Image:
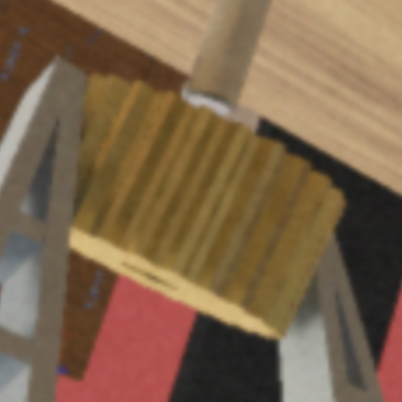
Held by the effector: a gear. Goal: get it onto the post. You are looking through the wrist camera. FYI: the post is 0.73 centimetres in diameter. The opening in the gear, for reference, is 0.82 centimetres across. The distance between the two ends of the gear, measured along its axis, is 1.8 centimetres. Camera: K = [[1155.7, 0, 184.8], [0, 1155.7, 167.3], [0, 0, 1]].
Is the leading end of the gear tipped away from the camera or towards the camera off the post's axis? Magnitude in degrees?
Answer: 2 degrees towards
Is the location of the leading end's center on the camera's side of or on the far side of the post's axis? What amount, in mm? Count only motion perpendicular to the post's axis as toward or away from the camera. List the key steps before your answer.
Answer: Leading end at [211, 144], post at [208, 105]
Gap along the axis ≈ 5.9 mm
Pushed straight on, it lands at [226, 102]
Its miss has a component of 8.1 px towards the camera
Scale that way ≈ 2.04 px/mm
Offset = 8.1 / 2.04 = 4.0 mm
=> 4.0 mm to the camera's side
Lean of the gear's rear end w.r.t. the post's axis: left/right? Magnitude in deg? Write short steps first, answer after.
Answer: Leading end at [211, 144]
10 mm back along its center line: [178, 215]
If it were straight, that would be at [186, 218]
The difference has a component of 9.5 px left
At about 7.98 px/mm, that's 9.5 / 7.98 = 1.2 mm
Its rear end leans asin(1.2 / 10) = 7° that way, so its leading end points right
=> 7 degrees left
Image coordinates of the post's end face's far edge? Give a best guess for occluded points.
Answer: [207, 110]
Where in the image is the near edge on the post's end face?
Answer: [210, 99]
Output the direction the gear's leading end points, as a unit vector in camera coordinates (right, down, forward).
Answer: [0.43, -0.89, 0.18]
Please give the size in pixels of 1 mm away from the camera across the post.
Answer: 2.0
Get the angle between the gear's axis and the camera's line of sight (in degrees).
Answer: 78
